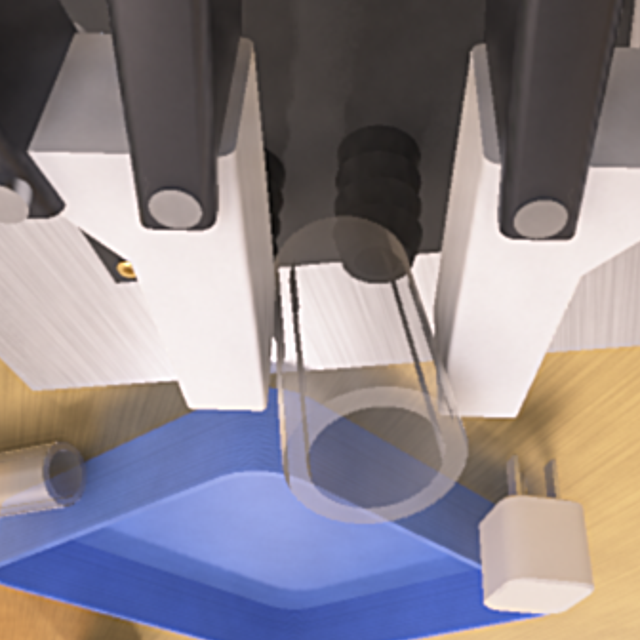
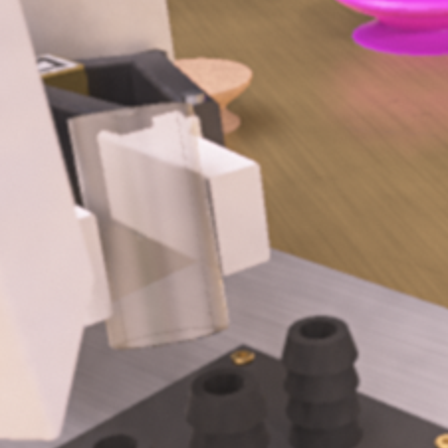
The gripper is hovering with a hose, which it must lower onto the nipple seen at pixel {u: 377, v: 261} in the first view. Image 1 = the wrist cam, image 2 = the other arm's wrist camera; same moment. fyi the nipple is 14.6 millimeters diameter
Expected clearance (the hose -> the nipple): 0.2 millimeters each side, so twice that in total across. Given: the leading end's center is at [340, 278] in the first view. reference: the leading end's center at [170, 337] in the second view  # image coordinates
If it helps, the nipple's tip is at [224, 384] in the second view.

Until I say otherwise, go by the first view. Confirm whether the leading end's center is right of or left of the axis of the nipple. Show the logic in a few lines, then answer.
Leading end at [340, 278], nipple at [377, 261]
Gap along the axis ≈ 8.6 mm
Pushed straight on, it lands at [342, 233]
Its miss has a component of 35.6 px left
Scale that way ≈ 6.5 px/mm
Offset = 35.6 / 6.5 = 5.5 mm
So: left
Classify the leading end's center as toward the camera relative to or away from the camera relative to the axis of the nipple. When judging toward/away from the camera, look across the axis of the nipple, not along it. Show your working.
The first view: leading end at [340, 278], nipple at [377, 261]
The second view: leading end at [170, 337], nipple at [224, 384]
Let g be the gap along the axis, d the offset away from the first view's camera, and s the offset to the right in the first view
s ≈ -5.5 mm
In the first view it looks 2.4 mm out along the axis: 0.77 g + 0.64 d + 0.02 s = 2.4
In the second view it looks 8.9 mm out along the axis: 0.86 g - 0.44 d + 0.26 s = 8.9
Solving: g = 8.7 mm, d = -6.5 mm
So: toward
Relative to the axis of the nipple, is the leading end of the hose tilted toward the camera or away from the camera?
away
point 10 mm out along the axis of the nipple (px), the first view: [376, 313]
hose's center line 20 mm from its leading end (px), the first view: [356, 360]
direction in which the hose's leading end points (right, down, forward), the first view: [-0.11, -0.58, 0.80]
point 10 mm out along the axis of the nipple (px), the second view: [218, 333]
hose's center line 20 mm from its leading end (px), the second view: [149, 219]
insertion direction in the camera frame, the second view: [0.03, 0.87, 0.49]
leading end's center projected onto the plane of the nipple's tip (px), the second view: [176, 380]
